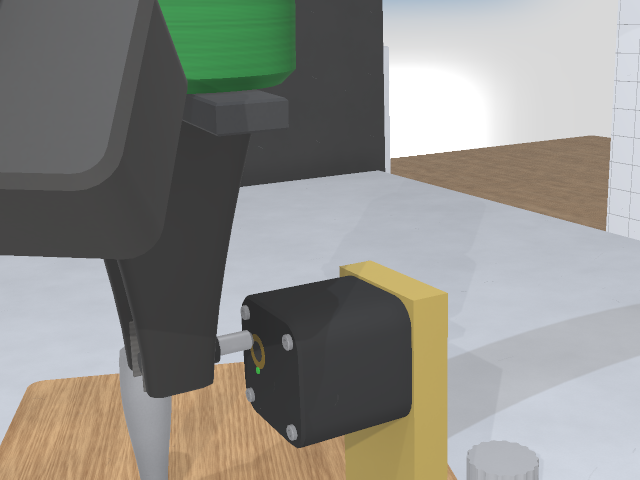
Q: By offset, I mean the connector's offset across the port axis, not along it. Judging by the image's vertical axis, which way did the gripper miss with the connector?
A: Up
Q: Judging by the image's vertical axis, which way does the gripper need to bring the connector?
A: Down
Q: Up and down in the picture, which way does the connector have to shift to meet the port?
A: Down
